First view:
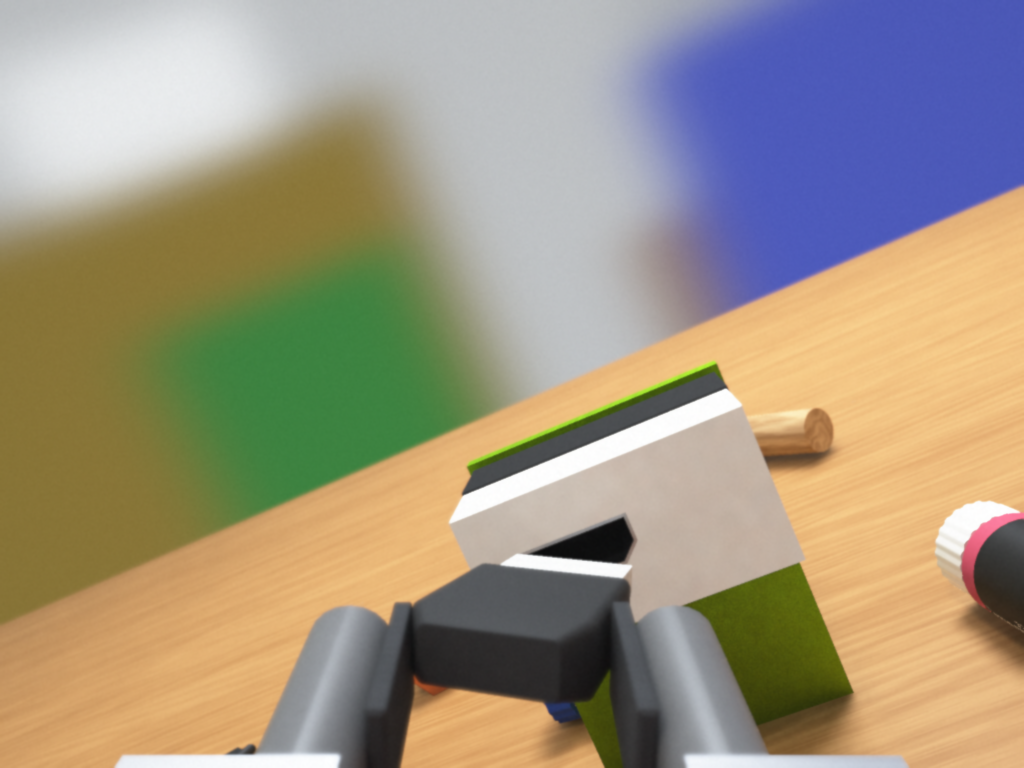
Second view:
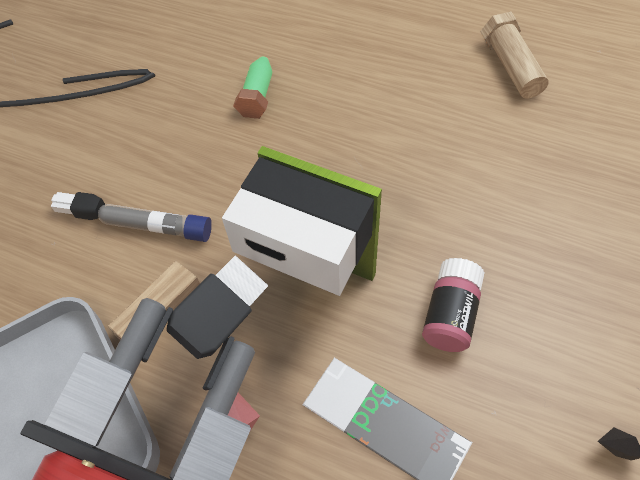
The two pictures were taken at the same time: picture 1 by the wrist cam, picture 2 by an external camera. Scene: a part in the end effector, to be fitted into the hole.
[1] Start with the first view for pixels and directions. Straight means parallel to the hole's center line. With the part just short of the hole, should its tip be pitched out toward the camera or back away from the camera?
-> Out toward the camera

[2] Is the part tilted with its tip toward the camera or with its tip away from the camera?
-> It's tilted 9° with its tip away from the camera.

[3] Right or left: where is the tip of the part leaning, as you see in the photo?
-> right

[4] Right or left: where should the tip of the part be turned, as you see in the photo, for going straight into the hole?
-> left

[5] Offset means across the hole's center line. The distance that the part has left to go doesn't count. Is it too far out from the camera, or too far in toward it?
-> Too far in toward the camera, 1 mm.

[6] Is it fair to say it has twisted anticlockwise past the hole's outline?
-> No
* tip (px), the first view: (572, 581)
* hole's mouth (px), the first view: (581, 555)
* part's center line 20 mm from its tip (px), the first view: (545, 607)
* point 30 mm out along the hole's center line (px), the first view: (578, 620)
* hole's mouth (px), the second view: (265, 250)
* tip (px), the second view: (249, 273)
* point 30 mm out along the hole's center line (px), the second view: (236, 299)
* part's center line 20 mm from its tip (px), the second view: (224, 299)
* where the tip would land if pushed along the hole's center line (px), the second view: (263, 249)
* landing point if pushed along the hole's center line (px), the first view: (574, 551)
